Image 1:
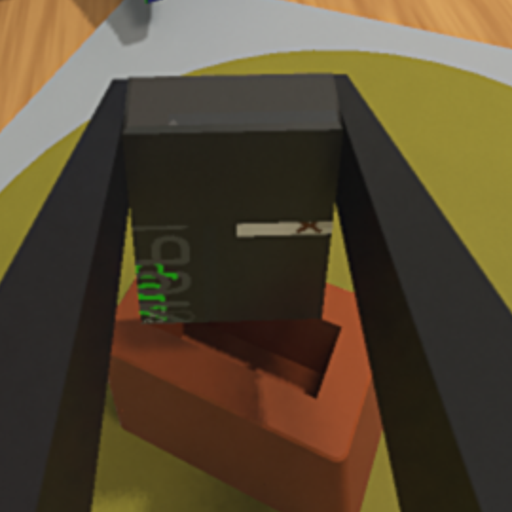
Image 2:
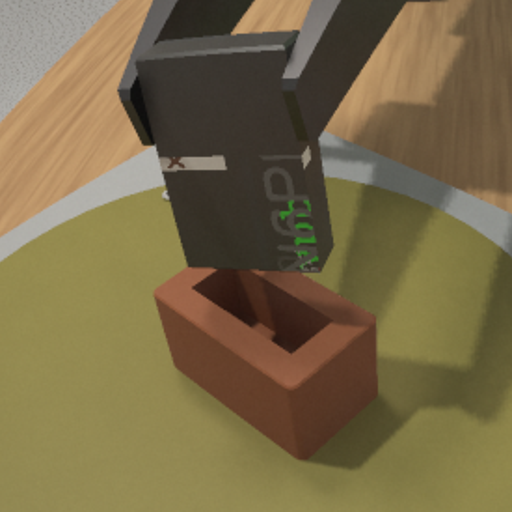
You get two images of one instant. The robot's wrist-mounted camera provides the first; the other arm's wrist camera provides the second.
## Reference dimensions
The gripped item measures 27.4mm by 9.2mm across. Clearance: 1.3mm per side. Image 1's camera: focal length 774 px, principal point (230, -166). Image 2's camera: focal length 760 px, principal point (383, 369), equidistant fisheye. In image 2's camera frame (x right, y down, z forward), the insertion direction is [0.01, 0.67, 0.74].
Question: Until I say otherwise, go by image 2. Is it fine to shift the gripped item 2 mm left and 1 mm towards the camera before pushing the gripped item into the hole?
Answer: Not yet. Swing the gripped item's back end 3.0° right and 7.2° towards the camera, pivoting on its bottom. Turn it 27.6° clockwise, as seen from its back end. Then make that move, and push it straight in.
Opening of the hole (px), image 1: (243, 324)
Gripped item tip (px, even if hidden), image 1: (230, 292)
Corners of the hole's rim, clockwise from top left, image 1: (181, 262), (342, 326), (316, 399), (146, 323)
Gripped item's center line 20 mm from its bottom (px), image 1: (231, 213)
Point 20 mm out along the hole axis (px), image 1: (230, 241)
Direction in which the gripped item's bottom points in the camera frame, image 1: [0.00, 0.87, 0.50]
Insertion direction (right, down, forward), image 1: [0.10, 0.90, 0.42]
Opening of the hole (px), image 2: (259, 303)
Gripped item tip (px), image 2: (260, 258)
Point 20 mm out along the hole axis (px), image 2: (246, 223)
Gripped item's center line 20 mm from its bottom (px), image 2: (241, 166)
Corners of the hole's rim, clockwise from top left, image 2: (190, 287), (232, 259), (333, 320), (291, 354)
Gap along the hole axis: 10 mm
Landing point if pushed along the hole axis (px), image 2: (266, 298)
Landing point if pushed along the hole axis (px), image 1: (237, 335)
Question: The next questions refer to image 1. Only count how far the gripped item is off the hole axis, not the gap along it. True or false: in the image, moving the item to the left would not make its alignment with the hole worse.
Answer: False
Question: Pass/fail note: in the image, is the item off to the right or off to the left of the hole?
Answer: Off to the left
